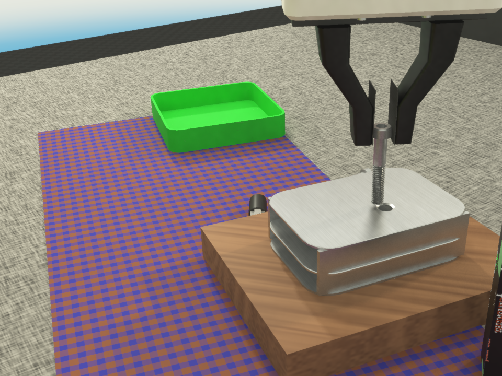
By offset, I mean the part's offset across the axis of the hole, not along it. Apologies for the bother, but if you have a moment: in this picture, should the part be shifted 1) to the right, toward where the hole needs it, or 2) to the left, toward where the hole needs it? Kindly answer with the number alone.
1
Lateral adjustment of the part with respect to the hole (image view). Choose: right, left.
Right
